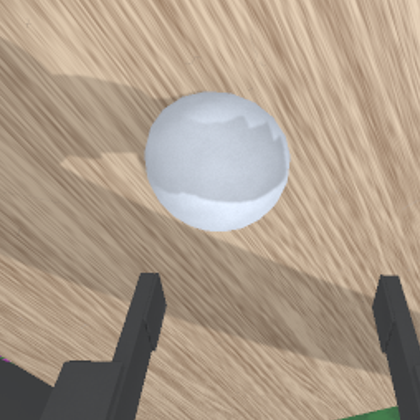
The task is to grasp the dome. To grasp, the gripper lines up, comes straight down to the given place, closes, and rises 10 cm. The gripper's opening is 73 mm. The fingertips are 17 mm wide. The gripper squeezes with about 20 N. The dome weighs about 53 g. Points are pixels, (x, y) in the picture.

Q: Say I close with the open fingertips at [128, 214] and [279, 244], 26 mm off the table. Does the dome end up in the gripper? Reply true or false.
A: false
